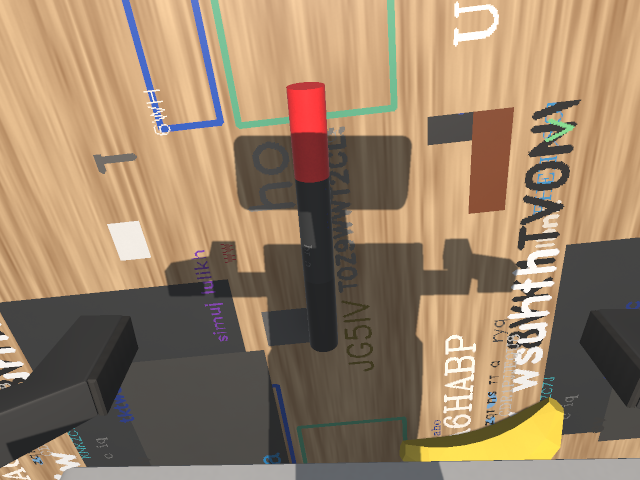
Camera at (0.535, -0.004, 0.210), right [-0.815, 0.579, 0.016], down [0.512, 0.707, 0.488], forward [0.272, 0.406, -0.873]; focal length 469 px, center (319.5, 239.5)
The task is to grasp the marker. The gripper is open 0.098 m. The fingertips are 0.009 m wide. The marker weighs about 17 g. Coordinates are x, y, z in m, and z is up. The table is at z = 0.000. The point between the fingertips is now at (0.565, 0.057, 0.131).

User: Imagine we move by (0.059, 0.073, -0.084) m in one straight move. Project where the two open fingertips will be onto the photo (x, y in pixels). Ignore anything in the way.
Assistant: (219, 369) and (427, 366)

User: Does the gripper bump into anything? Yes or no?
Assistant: No
